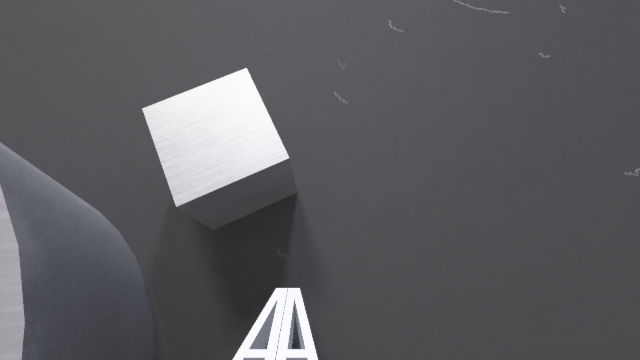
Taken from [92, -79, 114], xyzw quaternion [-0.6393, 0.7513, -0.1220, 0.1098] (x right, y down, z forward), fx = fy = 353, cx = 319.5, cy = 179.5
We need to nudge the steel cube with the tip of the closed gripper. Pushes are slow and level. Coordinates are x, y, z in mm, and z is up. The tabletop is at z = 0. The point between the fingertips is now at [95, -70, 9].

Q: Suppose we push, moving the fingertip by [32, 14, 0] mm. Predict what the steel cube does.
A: It slides, and turns clockwise by about 15° (seen from above).
